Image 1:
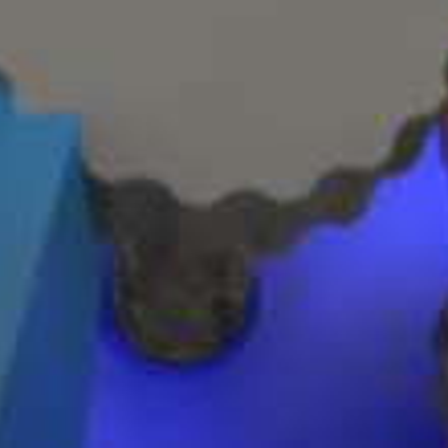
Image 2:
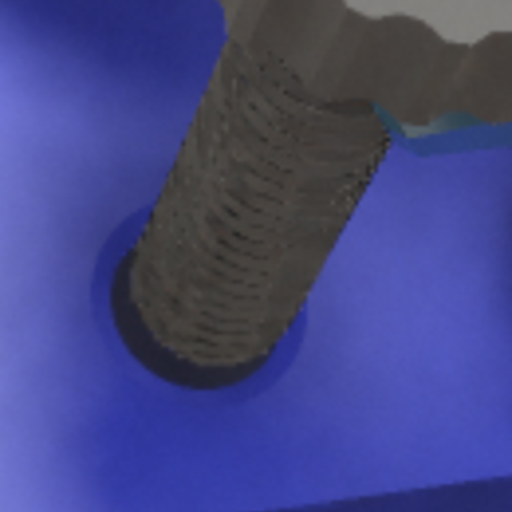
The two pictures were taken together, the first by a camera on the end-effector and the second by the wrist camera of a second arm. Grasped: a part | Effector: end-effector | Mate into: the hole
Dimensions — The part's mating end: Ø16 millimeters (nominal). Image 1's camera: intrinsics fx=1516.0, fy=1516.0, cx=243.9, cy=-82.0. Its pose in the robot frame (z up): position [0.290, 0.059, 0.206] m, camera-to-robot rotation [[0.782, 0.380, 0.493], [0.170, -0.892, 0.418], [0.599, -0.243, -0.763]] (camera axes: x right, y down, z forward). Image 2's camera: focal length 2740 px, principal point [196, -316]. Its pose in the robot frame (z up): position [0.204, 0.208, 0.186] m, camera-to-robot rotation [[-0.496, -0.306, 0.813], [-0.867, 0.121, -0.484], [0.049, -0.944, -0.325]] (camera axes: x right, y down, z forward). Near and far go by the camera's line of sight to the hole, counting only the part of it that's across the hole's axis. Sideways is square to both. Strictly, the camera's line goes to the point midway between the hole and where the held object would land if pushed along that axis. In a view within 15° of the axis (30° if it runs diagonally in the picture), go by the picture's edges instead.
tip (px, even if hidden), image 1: [175, 297]
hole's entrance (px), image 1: [176, 295]
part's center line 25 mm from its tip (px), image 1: [186, 222]
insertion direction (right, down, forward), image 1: [-0.04, 0.53, 0.84]
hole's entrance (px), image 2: [199, 299]
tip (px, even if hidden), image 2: [211, 288]
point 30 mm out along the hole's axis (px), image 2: [278, 161]
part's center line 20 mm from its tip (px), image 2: [260, 190]
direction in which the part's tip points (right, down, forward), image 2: [-0.20, 0.59, 0.78]
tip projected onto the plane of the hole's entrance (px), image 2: [207, 295]
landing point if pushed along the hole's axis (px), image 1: [175, 302]
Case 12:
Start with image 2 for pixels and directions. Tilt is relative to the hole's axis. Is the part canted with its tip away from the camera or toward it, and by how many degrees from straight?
Tip toward the camera, 2°
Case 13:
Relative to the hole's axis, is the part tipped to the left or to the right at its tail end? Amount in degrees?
1° left
